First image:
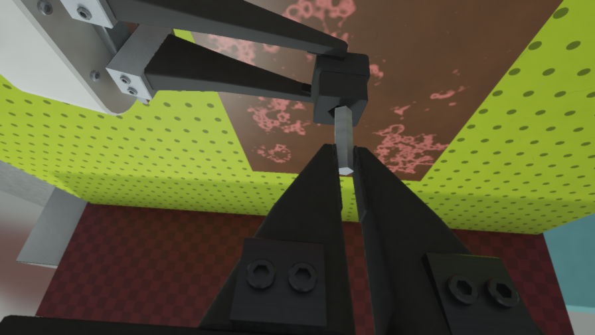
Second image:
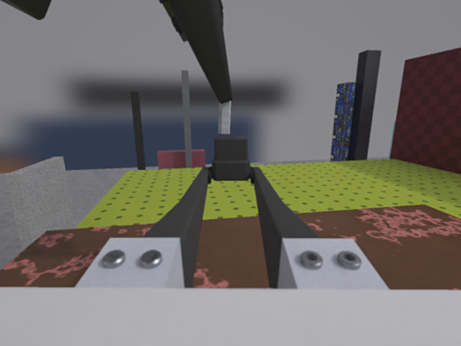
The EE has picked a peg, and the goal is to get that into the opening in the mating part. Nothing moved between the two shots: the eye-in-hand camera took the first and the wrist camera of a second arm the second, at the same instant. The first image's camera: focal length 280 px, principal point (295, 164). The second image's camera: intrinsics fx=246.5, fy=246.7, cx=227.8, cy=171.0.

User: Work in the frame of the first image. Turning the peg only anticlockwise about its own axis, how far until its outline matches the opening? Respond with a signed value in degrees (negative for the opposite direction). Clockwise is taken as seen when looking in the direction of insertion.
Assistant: 26
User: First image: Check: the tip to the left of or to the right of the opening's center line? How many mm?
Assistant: 1.4 mm right
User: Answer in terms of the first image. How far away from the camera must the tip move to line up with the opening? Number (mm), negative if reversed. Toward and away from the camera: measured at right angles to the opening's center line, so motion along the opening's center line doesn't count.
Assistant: 3.7
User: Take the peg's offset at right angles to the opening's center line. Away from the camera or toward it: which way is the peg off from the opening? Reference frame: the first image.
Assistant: toward
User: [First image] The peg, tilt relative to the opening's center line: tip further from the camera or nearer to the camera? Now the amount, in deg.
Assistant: 3° nearer
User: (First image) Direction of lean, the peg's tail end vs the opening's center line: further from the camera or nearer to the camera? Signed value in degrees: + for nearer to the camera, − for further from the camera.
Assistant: -3
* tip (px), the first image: (342, 111)
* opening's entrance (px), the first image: (338, 112)
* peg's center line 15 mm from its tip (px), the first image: (343, 144)
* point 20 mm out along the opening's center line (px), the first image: (339, 154)
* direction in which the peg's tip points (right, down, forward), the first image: [0.05, -0.91, 0.42]
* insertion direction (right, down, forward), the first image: [0.06, -0.89, 0.46]
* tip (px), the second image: (224, 133)
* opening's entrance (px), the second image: (230, 137)
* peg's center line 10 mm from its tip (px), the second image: (224, 116)
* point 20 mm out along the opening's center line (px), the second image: (230, 102)
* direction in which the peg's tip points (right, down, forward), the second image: [-0.04, 0.98, 0.19]
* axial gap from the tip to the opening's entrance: 2.3 mm
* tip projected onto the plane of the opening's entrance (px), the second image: (224, 137)
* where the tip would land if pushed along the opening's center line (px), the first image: (342, 106)
